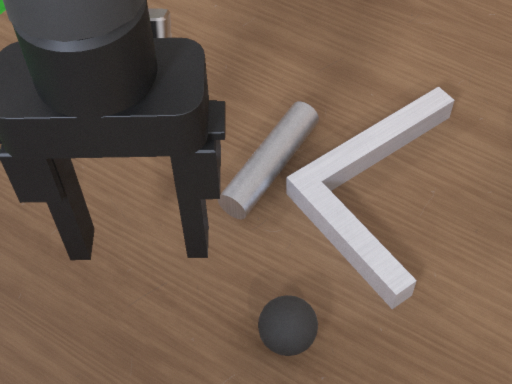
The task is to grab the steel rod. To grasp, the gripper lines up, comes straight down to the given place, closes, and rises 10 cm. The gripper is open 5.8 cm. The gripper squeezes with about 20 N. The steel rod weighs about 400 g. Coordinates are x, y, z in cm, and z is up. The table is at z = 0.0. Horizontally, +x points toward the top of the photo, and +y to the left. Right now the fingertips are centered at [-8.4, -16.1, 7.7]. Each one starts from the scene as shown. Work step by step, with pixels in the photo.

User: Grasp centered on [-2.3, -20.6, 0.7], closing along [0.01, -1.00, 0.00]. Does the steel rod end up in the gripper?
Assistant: Open fingertips: [183, 223] and [262, 221]
Their height above the table: 0.7 cm
Way in: clear.
The fingers overlap it by 1.8 cm from their tips.
They only catch its edge, so the first finger pushes it aside.
Answer: No.

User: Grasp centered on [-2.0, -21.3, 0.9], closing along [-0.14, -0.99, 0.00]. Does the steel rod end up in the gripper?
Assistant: Open fingertips: [193, 213] and [272, 222]
Their height above the table: 0.9 cm
Way in: clear.
The fingers overlap it by 1.6 cm from their tips.
They meet a corner or a slope.
That's too steep for friction to hold.
Answer: No.
